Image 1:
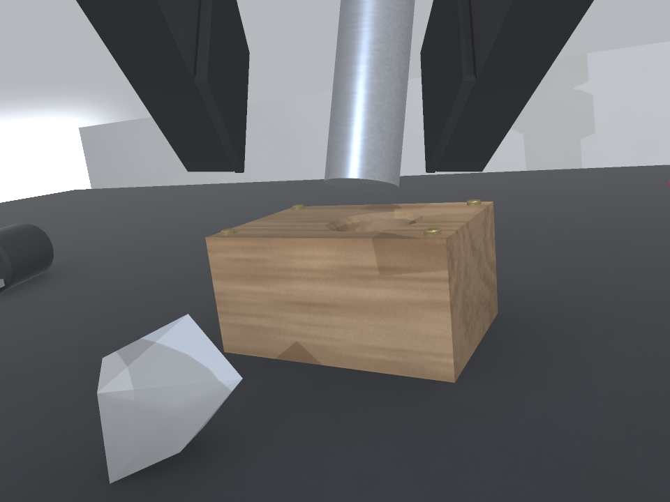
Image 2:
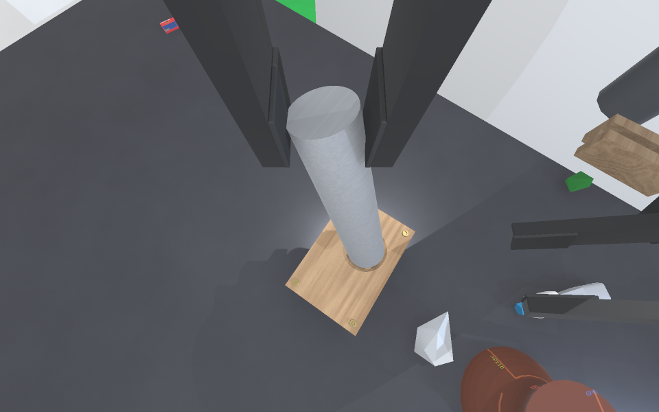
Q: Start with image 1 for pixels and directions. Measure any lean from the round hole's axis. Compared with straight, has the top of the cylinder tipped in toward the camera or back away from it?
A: It has tipped 16 degrees back away from the camera.
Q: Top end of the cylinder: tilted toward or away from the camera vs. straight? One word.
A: away
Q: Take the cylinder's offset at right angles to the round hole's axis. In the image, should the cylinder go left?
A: No
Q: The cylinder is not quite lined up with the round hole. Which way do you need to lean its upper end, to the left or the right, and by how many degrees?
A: To the left, 10°
